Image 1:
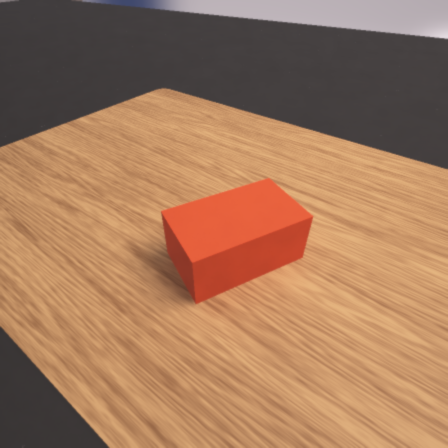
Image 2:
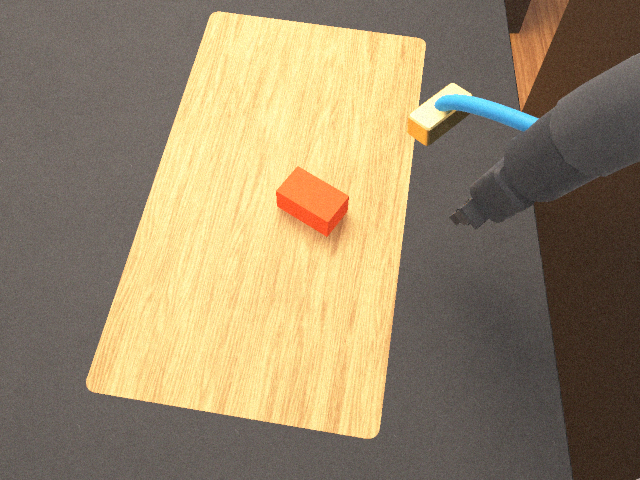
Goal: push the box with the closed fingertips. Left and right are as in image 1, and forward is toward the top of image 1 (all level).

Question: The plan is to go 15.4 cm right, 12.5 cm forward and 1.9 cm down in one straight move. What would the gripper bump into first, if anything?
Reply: Nothing
